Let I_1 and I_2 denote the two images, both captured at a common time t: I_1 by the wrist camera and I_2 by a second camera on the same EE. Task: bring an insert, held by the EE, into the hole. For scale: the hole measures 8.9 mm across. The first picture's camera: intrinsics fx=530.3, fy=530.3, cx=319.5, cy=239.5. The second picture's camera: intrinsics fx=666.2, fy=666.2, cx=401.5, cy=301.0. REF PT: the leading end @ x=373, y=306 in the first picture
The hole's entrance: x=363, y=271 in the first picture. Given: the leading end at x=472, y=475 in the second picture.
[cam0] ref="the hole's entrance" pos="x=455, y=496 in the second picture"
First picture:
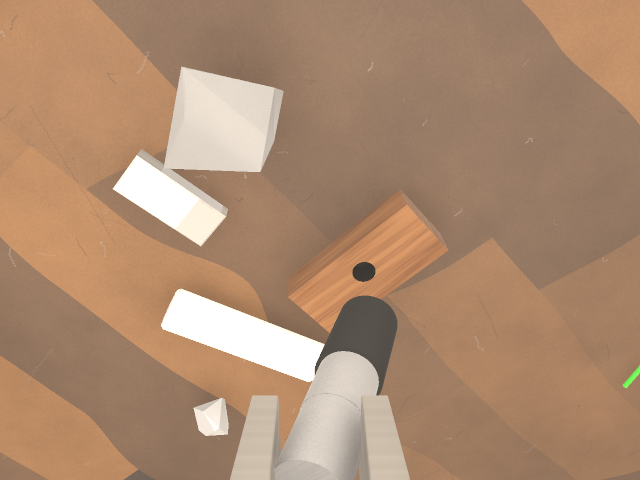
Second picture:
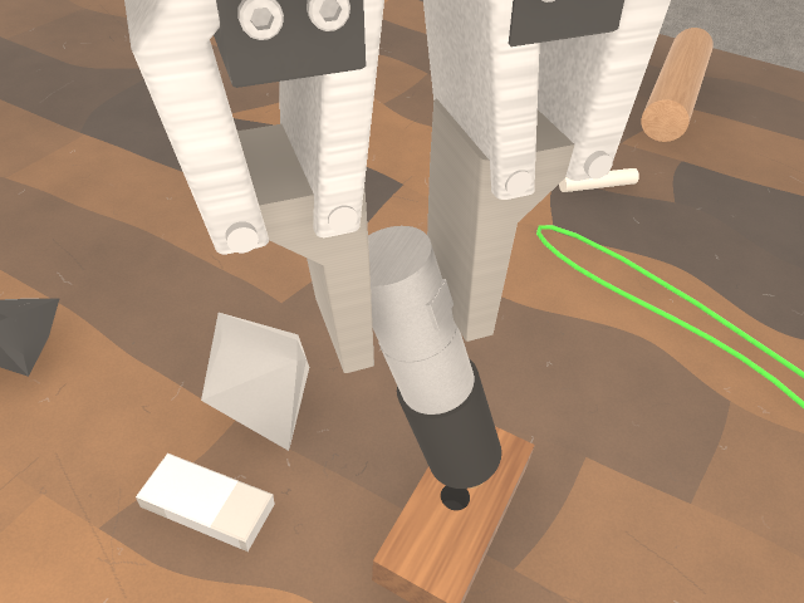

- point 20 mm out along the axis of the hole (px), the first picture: x=370, y=303
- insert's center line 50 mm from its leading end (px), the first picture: x=342, y=394
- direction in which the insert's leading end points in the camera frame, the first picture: [0.26, -0.36, 0.90]
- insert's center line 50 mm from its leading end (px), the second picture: x=429, y=362
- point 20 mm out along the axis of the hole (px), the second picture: x=463, y=461
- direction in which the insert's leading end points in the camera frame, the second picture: [0.27, 0.69, 0.68]
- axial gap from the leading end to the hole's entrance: 1.73 cm
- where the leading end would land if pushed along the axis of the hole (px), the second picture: x=464, y=505
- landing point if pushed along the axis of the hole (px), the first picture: x=367, y=279
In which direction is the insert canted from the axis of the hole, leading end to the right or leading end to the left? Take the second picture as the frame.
right
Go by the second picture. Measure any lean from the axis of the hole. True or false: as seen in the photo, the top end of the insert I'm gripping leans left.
True
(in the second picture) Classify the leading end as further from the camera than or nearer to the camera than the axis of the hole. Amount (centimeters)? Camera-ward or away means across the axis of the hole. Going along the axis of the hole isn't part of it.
nearer, 0.19 cm
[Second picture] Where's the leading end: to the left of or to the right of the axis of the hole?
right
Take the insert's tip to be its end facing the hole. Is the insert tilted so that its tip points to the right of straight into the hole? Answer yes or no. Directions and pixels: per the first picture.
yes
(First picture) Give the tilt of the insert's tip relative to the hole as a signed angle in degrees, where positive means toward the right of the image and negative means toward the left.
+15.1°
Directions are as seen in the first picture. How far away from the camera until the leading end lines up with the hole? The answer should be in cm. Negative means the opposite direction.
-0.38
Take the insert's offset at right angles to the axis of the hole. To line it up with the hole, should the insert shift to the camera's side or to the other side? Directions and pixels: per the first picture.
the camera's side
